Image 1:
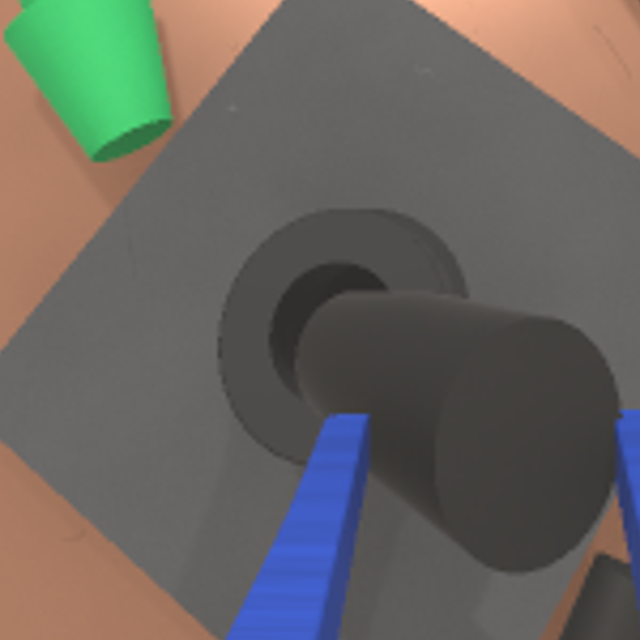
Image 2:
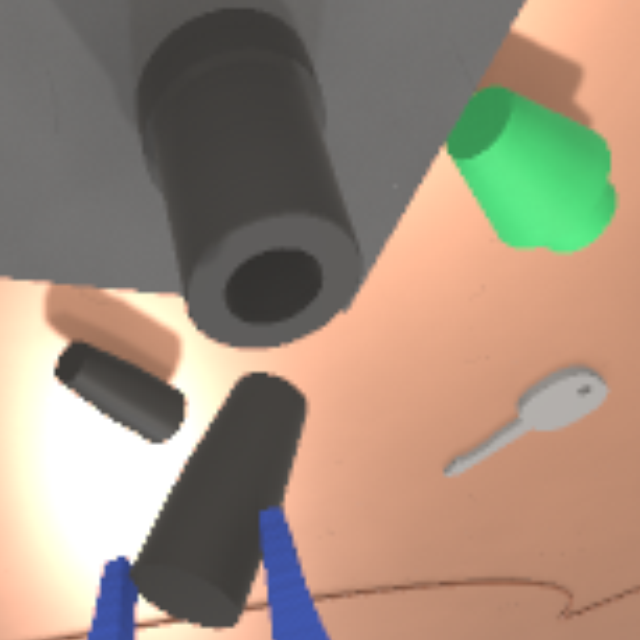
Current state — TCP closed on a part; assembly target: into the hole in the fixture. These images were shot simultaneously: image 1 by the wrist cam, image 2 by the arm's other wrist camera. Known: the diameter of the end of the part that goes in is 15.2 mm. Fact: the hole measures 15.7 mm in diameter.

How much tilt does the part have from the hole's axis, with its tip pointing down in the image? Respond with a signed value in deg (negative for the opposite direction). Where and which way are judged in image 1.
-6.0

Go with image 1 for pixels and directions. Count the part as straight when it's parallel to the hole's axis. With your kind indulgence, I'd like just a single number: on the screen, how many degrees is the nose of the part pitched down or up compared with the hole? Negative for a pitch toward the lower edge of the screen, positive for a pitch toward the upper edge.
+6.0°

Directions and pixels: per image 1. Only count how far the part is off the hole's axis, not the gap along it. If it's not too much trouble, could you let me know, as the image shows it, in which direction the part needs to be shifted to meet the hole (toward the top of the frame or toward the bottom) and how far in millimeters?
Toward the top of the frame, 0.9 mm

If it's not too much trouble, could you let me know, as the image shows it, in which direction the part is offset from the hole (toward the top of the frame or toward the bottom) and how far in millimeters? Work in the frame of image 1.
Toward the bottom of the frame, 0.9 mm

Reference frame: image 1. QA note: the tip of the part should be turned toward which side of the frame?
Right

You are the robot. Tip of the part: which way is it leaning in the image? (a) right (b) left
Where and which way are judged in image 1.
b

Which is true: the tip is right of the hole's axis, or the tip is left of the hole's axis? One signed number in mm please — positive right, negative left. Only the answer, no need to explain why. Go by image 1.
4.4

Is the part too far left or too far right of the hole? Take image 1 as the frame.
right
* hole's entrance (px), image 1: (334, 332)
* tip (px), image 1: (349, 353)
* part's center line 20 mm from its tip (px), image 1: (440, 396)
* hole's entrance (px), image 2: (273, 287)
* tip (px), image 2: (270, 399)
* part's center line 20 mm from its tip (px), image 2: (222, 509)
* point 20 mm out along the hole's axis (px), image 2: (299, 386)
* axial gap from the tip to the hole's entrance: 21.3 mm
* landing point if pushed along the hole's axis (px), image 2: (245, 293)
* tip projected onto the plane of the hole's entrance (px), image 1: (370, 340)
